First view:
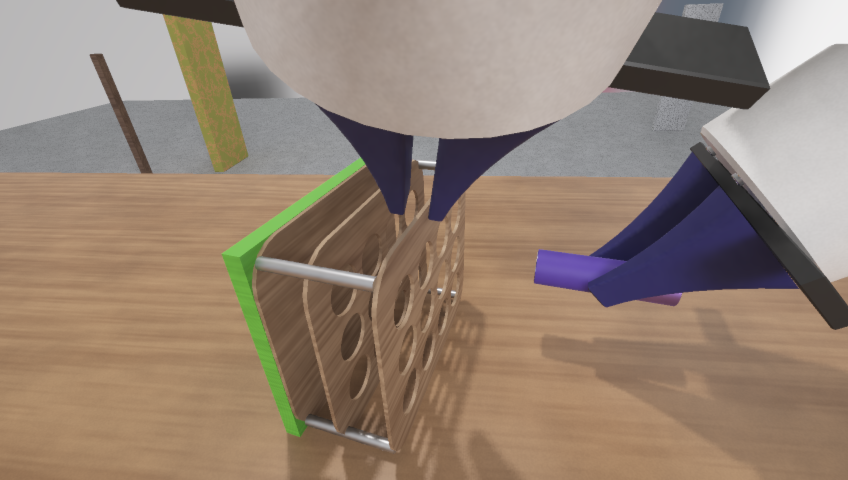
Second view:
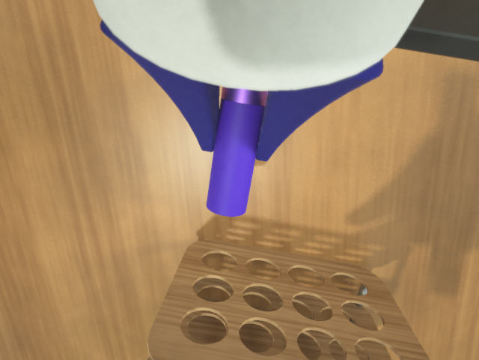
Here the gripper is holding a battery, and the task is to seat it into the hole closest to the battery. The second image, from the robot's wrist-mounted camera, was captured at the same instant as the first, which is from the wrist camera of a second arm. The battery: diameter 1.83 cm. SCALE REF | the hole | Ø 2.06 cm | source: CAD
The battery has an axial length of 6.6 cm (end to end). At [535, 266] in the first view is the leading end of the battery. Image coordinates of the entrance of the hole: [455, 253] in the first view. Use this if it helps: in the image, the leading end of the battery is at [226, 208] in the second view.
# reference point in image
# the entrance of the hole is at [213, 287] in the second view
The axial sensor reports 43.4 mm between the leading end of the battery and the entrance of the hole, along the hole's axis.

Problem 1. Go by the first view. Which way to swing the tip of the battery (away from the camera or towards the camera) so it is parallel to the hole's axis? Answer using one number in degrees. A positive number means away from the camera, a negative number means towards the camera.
0

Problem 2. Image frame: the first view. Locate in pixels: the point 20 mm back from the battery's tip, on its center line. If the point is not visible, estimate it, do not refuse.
[576, 272]

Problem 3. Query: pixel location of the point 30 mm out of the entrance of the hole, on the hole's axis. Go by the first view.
[510, 262]

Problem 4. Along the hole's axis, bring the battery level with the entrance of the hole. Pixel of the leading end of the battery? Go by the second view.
[213, 287]

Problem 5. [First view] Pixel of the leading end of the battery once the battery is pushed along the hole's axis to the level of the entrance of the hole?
[455, 254]
